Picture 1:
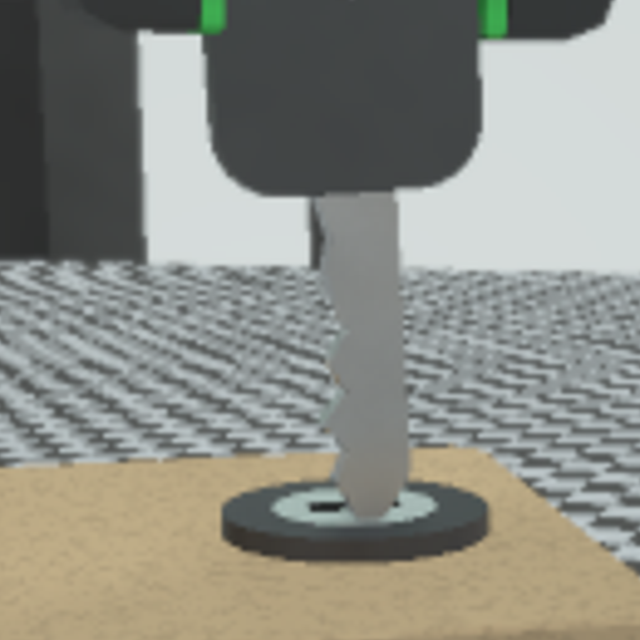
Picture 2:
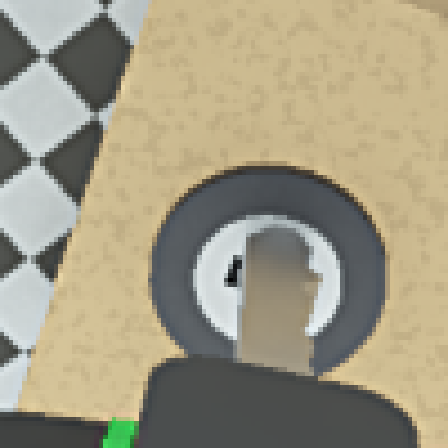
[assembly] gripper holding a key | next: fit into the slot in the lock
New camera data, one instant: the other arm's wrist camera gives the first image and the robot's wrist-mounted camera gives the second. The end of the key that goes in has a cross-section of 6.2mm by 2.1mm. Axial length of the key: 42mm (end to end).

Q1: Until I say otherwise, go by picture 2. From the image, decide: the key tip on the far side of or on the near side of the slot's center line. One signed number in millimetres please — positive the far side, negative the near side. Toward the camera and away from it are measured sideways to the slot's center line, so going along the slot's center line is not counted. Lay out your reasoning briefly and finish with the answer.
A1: Picture 2: tip at (281, 238), slot at (268, 282)
Picture 1: tip at (368, 516), slot at (354, 506)
Let g be the gap along the axis, d the offset away from picture 2's camera, and s the offset to the right in picture 2
s ≈ 0.8 mm
In picture 2 it looks -3.7 mm out along the axis: 0.45 g + 0.89 d - 0.01 s = -3.7
In picture 1 it looks -0.8 mm out along the axis: 0.97 g + 0.21 d - 0.09 s = -0.8
Solving: g = 0.2 mm, d = -4.2 mm
Answer: -4.2
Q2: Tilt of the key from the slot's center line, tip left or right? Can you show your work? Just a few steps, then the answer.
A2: Tip at (281, 238)
20 mm back along its center line: (279, 366)
If it were straight, that would be at (272, 357)
The difference has a component of 8.0 px right
At about 13.99 px/mm, that's 8.0 / 13.99 = 0.6 mm
Its rear end leans asin(0.6 / 20) = 2° that way, so its tip points left
Answer: left
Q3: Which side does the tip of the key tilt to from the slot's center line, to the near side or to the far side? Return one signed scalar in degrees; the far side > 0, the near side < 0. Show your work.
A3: If it were straight, the key would be seen about 25° from end-on
It's seen about 27° from end-on
Its rear end leans 27 - 25 = 2° to the far side, so its tip points to the near side
Answer: -2
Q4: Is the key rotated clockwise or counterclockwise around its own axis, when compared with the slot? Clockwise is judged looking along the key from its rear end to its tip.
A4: counterclockwise
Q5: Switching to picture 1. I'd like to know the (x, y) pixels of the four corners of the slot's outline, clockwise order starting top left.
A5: (305, 504), (396, 499), (403, 508), (310, 512)
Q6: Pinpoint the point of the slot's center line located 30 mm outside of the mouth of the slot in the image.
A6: (348, 94)
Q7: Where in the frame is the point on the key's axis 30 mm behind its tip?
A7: (344, 91)
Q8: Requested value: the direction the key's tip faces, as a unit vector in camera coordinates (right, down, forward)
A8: [0.06, 0.98, 0.17]
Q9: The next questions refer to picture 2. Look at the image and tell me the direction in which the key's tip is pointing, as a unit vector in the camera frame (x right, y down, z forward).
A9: [0.01, -0.45, 0.89]
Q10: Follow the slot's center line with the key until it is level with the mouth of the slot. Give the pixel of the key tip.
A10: (282, 237)
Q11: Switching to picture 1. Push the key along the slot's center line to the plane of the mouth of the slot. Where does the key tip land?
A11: (368, 519)
